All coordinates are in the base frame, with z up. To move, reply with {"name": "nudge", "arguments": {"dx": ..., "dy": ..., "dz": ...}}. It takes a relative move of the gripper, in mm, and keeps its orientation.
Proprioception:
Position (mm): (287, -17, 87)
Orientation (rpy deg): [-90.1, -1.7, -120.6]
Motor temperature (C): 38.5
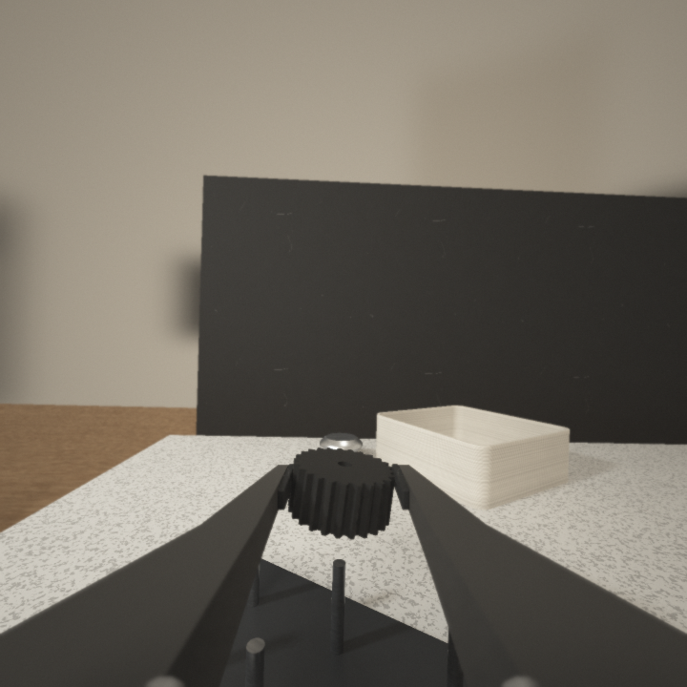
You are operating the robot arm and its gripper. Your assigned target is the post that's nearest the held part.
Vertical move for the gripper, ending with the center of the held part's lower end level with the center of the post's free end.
{"name": "nudge", "arguments": {"dx": 0, "dy": 0, "dz": -21}}

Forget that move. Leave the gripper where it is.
{"name": "nudge", "arguments": {"dx": 0, "dy": 0, "dz": 0}}
